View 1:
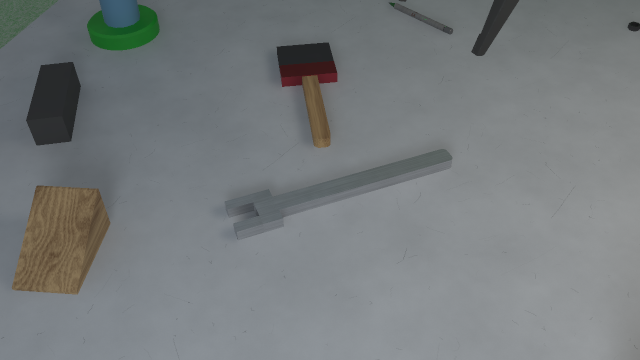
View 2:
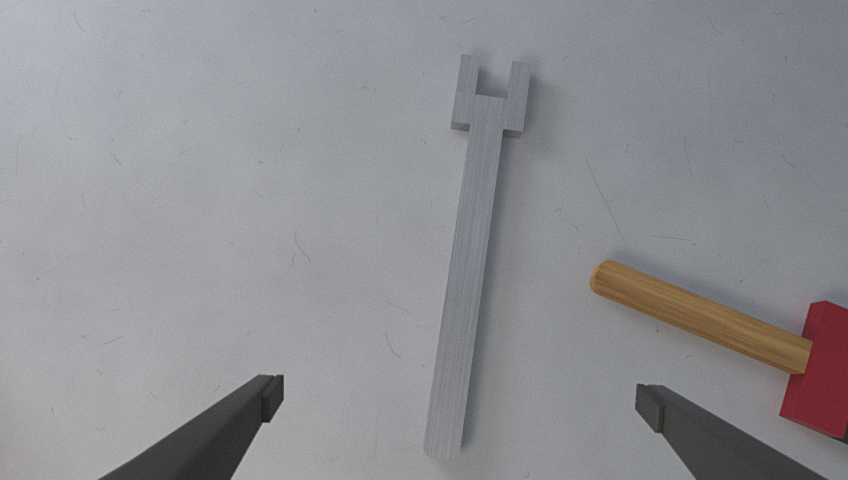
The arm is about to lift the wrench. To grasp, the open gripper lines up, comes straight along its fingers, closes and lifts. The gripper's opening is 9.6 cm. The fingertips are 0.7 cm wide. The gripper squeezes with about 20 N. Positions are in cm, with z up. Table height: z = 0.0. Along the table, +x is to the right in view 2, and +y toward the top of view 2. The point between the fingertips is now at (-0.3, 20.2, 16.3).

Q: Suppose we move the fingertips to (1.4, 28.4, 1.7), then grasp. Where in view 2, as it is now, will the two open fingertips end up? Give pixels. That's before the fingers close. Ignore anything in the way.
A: (385, 227) and (562, 231)

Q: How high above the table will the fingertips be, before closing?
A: 1.7 cm

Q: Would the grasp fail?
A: Yes
